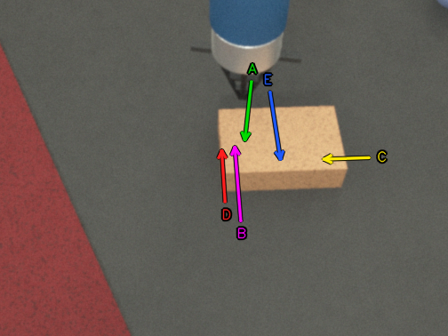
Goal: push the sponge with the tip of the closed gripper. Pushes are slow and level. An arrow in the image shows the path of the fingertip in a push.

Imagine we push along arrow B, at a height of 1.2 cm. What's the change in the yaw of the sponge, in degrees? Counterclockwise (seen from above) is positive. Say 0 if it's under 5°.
-30
